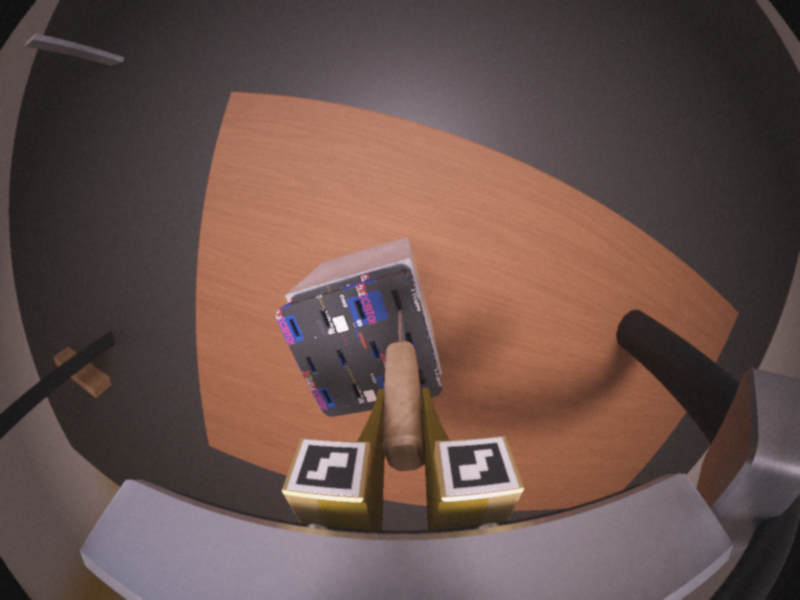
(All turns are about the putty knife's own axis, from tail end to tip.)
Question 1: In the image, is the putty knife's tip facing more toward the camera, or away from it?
away
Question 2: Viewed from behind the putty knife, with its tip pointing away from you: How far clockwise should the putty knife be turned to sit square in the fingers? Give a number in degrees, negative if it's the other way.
9
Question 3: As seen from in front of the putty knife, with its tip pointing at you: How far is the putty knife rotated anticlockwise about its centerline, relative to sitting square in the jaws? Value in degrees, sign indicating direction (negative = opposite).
-9
